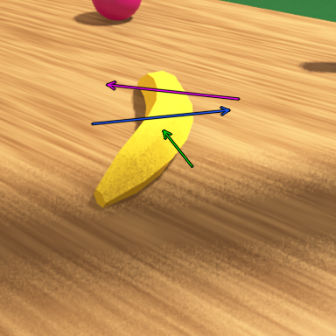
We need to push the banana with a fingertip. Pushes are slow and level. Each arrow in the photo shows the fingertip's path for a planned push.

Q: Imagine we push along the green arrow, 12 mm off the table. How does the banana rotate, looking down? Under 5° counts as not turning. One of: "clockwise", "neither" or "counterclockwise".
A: clockwise
